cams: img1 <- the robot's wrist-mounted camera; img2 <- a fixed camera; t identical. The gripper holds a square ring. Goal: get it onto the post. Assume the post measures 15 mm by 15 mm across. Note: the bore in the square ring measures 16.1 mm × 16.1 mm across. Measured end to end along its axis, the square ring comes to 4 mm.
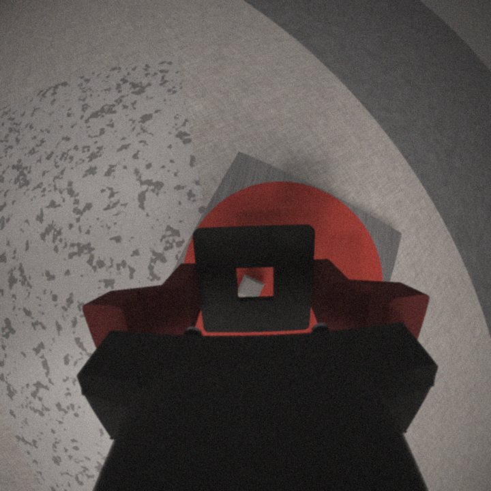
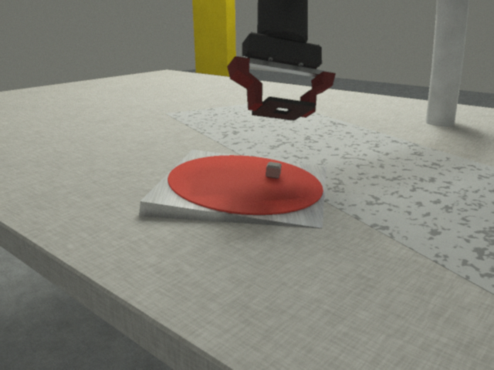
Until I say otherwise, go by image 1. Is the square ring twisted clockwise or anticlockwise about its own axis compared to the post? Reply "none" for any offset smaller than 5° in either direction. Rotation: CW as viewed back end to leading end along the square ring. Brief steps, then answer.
Across its leading end, its midline runs from (199, 281) to (310, 278)
Matched to the post, that would run from (203, 257) to (303, 301)
So it's rolled about 28° anticlockwise
Answer: Anticlockwise
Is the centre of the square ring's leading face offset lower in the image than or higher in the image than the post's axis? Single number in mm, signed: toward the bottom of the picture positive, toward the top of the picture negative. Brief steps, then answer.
Leading end at (255, 280), post at (250, 288)
Gap along the axis ≈ 56.8 mm
Pushed straight on, it lands at (245, 289)
Its miss has a component of 1.2 px toward the bottom of the picture
Scale that way ≈ 1.5 px/mm
Offset = 1.2 / 1.5 = 0.8 mm
Answer: 0.8
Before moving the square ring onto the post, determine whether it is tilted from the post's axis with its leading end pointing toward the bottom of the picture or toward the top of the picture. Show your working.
Leading end at (255, 280)
10 mm back along its center line: (255, 290)
If it were straight, that would be at (257, 278)
The difference has a component of 12.4 px toward the bottom of the picture
At about 2.41 px/mm, that's 12.4 / 2.41 = 5.1 mm
Its back end leans asin(5.1 / 10) = 31° that way, so its leading end points toward the top of the picture
Answer: Up
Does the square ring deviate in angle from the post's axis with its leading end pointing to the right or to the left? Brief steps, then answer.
Leading end at (255, 280)
10 mm back along its center line: (255, 290)
If it were straight, that would be at (257, 278)
The difference has a component of 2.1 px to the left
At about 2.41 px/mm, that's 2.1 / 2.41 = 0.9 mm
Its back end leans asin(0.9 / 10) = 5° that way, so its leading end points to the right
Answer: Right
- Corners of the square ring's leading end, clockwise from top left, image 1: (194, 227), (312, 223), (307, 324), (205, 327)
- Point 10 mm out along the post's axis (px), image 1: (252, 287)
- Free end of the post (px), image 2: (274, 164)
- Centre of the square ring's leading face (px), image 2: (282, 111)
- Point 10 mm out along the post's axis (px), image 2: (275, 155)
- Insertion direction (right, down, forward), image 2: [-0.08, 0.93, 0.37]
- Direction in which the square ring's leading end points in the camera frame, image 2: [-0.02, 0.99, -0.16]
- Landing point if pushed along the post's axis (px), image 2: (276, 163)
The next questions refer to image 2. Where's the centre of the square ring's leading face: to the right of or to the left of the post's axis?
Right
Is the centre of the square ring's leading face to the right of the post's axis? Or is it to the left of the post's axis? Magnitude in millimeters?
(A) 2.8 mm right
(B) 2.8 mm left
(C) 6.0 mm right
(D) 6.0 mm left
A
